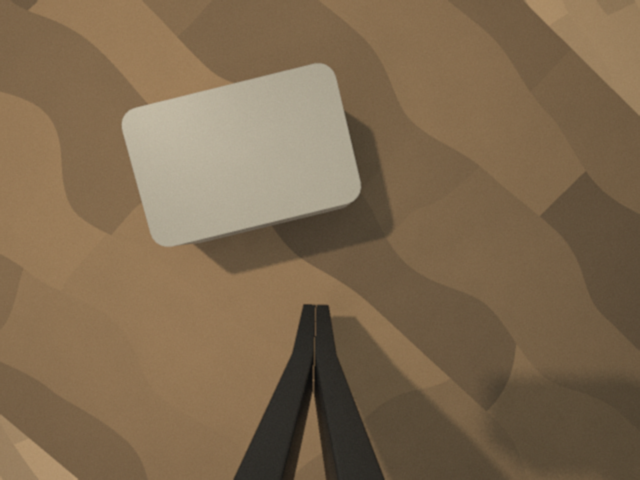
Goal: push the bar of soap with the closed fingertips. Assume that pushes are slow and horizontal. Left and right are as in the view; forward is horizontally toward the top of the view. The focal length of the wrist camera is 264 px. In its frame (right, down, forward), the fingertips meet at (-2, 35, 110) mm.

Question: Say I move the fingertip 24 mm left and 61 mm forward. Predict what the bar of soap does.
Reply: It slides along with almost no turn.

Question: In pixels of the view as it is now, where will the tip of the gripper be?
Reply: (256, 174)

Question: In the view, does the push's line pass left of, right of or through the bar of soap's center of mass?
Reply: Through it
